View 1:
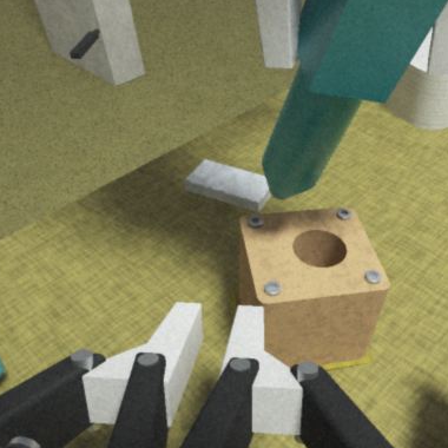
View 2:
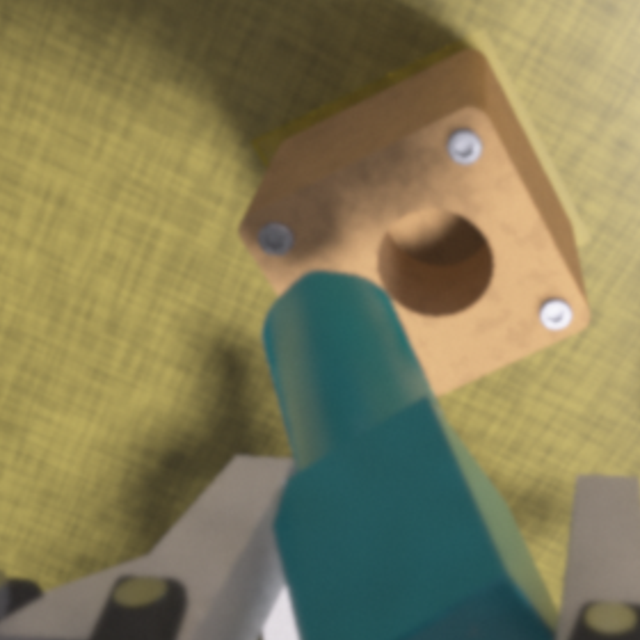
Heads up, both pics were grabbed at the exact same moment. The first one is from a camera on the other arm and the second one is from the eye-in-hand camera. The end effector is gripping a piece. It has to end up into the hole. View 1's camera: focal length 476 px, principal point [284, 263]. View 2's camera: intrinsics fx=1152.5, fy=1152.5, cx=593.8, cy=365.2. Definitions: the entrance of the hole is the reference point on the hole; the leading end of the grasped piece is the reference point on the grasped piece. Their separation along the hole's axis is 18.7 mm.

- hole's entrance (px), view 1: [319, 248]
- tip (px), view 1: [279, 191]
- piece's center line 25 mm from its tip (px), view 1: [304, 139]
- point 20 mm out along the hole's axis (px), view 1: [327, 205]
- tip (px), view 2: [316, 290]
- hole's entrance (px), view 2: [435, 264]
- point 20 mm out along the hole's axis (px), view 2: [431, 313]
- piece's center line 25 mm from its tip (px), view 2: [349, 380]
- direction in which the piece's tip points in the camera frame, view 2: [-0.36, -0.55, 0.75]
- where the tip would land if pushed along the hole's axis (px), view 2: [330, 245]
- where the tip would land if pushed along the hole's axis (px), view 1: [276, 231]
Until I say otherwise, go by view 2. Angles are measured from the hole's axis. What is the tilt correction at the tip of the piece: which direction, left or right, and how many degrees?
Right, 17.8°
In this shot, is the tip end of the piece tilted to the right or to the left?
It's tilted to the left.
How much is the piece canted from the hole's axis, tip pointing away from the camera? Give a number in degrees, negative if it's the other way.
-3.4
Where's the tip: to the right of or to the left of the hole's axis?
left
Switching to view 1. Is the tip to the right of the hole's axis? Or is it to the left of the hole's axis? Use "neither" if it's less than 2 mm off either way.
left
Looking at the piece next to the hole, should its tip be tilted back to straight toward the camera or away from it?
Its tip should be tilted back toward the camera.
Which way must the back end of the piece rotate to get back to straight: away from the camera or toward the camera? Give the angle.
Away from the camera, 9.8°
